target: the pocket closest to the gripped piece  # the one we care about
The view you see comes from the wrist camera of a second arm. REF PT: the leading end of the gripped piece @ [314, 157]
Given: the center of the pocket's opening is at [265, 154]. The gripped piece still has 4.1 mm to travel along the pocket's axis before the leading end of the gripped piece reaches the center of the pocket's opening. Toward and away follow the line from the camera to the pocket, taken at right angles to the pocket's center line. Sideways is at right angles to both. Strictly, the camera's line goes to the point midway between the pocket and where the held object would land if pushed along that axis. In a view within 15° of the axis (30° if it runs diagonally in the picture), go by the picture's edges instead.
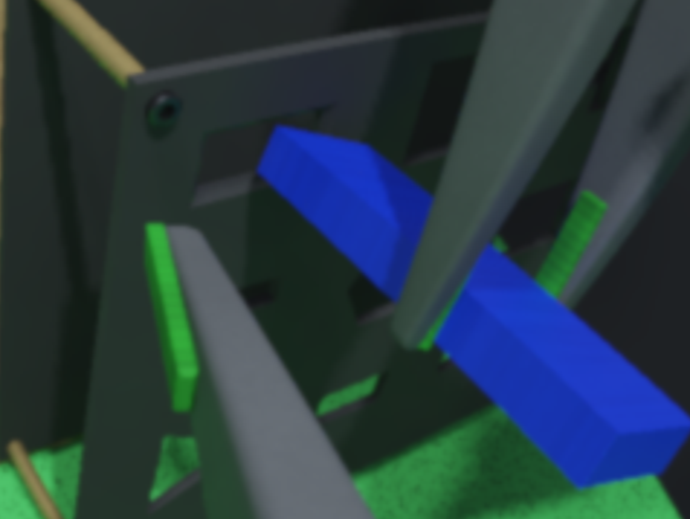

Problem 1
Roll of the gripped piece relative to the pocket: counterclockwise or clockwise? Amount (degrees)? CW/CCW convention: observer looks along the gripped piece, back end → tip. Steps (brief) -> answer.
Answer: Across its tip, its midline runs from [304, 178] to [323, 136]
Matched to the pocket, that would run from [310, 178] to [317, 135]
So it's rolled about 19° clockwise
So: clockwise, 19°
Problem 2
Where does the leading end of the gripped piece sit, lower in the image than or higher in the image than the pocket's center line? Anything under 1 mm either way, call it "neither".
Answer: higher
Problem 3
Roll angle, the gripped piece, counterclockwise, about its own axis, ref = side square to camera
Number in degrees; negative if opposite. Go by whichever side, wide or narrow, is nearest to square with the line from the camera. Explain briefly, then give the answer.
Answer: Across its tip, its midline runs from [304, 178] to [323, 136]
Square to the camera, that would run from [298, 176] to [329, 138]
So it's rolled about 21° counterclockwise
So: 21
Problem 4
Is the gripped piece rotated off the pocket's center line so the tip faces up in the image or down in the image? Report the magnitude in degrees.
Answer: down, 2°
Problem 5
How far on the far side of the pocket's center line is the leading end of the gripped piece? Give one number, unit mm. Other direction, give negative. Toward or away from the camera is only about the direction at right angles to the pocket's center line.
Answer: 6.6
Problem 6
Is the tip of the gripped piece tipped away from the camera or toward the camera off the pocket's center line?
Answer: away
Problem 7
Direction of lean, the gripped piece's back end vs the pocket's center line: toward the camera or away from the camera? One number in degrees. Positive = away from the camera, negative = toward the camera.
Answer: -9
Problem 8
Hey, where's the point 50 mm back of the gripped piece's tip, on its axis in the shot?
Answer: [479, 302]
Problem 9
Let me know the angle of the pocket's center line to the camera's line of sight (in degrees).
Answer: 52°
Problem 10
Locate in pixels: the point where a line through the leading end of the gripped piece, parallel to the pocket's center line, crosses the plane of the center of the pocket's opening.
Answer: [301, 146]
